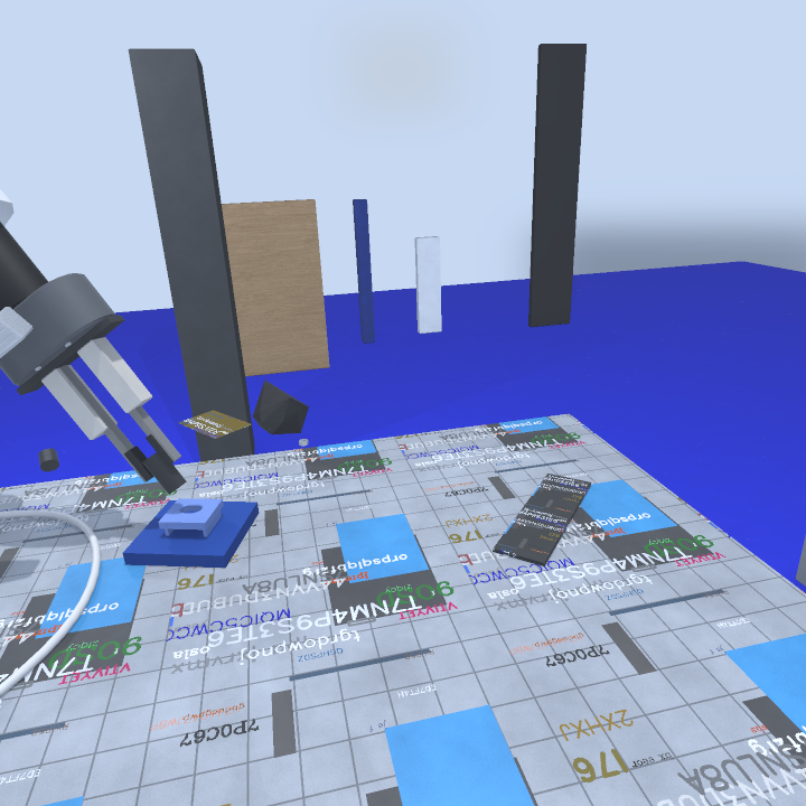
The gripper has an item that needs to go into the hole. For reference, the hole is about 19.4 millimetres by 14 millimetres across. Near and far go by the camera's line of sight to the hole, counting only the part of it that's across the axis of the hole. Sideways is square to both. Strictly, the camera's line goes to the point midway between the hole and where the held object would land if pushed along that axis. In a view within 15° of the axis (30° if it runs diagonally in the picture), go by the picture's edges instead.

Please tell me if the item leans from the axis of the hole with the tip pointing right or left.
right
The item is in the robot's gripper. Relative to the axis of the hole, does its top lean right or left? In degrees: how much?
left, 26°
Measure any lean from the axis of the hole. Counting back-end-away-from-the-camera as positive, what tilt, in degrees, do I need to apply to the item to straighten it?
-24 degrees
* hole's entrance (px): [190, 508]
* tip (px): [177, 488]
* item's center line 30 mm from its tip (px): [156, 461]
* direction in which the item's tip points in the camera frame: [0.58, 0.80, 0.14]
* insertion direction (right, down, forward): [0.04, 0.93, 0.36]
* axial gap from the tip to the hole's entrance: 21.5 mm
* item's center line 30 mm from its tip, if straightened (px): [171, 457]
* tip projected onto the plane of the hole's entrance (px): [182, 509]
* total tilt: 35°
